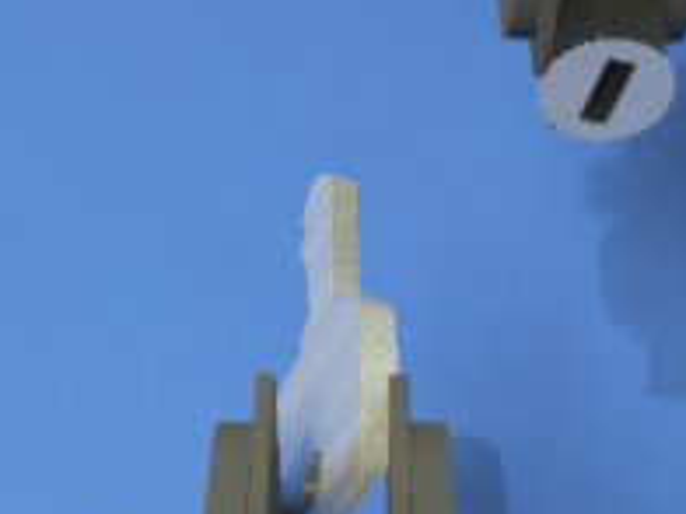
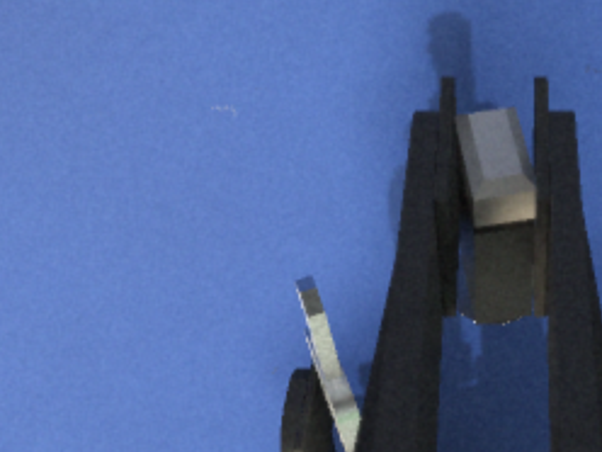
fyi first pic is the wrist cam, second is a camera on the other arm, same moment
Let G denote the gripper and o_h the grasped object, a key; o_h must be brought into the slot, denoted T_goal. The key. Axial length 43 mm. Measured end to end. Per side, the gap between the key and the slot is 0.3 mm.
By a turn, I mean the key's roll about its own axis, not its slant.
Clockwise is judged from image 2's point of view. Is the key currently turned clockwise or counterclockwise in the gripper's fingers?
counterclockwise
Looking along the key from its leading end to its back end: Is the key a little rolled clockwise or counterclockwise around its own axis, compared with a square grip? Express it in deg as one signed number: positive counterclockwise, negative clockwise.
+25
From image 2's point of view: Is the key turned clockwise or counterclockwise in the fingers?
counterclockwise
